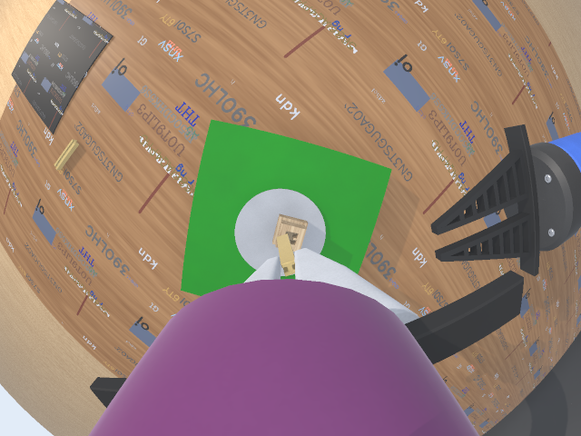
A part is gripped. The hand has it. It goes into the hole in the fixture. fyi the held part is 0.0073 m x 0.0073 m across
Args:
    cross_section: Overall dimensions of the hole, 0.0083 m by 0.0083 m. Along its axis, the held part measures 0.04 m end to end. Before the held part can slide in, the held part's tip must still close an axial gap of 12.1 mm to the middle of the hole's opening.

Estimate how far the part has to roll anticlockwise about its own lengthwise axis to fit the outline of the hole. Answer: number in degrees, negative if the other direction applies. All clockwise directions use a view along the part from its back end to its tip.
-33

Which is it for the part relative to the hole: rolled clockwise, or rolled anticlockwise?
Anticlockwise

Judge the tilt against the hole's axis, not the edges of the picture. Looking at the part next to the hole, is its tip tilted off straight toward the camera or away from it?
Its tip is tilted off toward the camera.

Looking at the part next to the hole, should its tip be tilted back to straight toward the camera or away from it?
Its tip should be tilted back away from the camera.

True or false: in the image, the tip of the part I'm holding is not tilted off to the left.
False

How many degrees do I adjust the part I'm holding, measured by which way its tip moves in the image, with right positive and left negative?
3°

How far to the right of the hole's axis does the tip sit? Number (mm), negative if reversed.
-5

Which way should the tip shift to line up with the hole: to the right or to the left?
Right

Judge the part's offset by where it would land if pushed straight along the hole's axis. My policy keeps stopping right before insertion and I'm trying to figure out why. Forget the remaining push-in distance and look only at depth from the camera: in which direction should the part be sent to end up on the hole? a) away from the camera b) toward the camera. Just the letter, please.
a

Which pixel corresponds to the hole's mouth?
[290, 238]

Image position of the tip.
[283, 240]

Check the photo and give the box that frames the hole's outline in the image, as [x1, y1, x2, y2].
[283, 231, 297, 245]

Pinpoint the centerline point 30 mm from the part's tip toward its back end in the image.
[288, 260]

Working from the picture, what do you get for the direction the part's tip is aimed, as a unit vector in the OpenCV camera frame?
[-0.11, -0.27, 0.96]

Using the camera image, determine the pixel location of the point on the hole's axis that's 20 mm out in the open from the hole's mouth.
[292, 248]

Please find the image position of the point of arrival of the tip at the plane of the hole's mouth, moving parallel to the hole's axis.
[283, 234]

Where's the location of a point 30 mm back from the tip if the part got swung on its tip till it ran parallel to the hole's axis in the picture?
[284, 257]

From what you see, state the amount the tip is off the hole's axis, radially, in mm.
6 mm
